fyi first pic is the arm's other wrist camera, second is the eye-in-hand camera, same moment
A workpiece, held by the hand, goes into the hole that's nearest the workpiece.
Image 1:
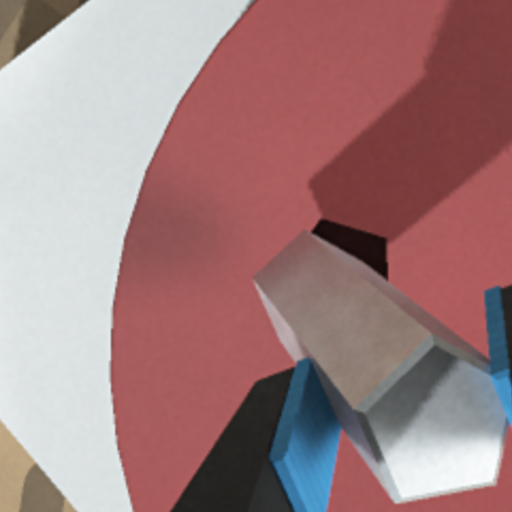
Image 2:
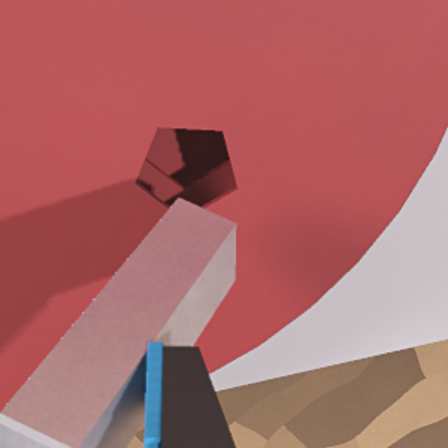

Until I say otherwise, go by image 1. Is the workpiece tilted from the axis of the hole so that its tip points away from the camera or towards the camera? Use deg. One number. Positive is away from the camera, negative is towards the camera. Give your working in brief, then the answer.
Tip at (308, 286)
50 mm back along its center line: (391, 372)
If it were straight, that would be at (261, 437)
The difference has a component of 87.8 px towards the camera
At about 8.32 px/mm, that's 87.8 / 8.32 = 10.6 mm
Its rear end leans asin(10.6 / 50) = 12° that way, so its tip points away from the camera
Final answer: 12

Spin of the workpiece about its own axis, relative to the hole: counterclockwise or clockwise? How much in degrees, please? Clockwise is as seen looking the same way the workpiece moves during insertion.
clockwise, 15 degrees

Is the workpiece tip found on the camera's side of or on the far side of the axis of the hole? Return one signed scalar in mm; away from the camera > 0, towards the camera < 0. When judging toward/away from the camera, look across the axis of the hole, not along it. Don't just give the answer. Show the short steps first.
Image 1: tip at (308, 286), hole at (340, 271)
Image 2: tip at (195, 244), hole at (187, 170)
Let g be the gap along the axis, d the offset away from image 1's camera, and s the offset to the right in image 1
s ≈ -4.2 mm
In image 1 it looks 3.3 mm out along the axis: 0.33 g + 0.94 d + 0.03 s = 3.3
In image 2 it looks 12.4 mm out along the axis: 0.37 g - 0.71 d - 0.59 s = 12.4
Solving: g = 20.2 mm, d = -3.4 mm
Final answer: -3.4
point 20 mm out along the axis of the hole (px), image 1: (329, 314)
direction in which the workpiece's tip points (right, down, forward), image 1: [-0.24, -0.02, 0.97]
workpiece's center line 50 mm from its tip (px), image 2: (82, 396)
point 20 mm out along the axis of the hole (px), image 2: (188, 215)
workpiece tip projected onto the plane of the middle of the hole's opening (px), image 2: (194, 197)
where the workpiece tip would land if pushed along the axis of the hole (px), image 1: (321, 245)
